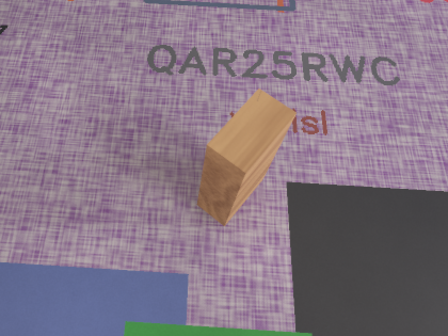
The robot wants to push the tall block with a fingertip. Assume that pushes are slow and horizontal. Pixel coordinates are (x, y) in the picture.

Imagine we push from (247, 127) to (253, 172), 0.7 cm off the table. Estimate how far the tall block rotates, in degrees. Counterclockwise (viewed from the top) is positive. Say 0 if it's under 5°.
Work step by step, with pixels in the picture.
In the picture, it goes mostly down.
The center of mass is at (239, 165). Projected to the push's height, it's at (232, 186).
The push's line passes right of the center of mass.
Pushing down, right of the center of mass, turns it clockwise.
Answer: -18
